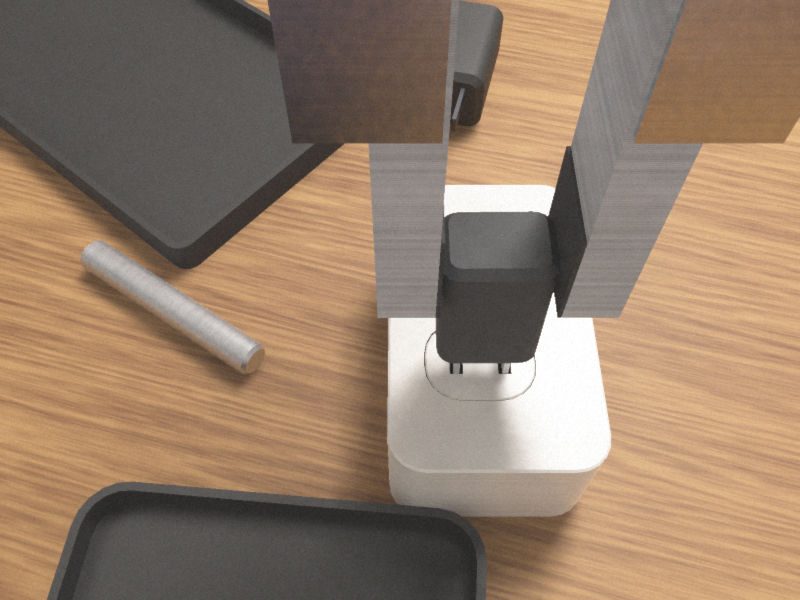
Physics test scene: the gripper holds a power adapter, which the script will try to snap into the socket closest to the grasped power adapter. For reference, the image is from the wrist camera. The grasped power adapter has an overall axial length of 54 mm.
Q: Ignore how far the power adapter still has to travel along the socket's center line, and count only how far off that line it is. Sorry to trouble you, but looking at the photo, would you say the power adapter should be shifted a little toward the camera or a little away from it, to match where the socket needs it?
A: away
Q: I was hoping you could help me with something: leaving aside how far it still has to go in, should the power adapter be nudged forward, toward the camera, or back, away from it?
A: back
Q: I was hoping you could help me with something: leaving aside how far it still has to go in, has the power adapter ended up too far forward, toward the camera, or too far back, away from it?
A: forward
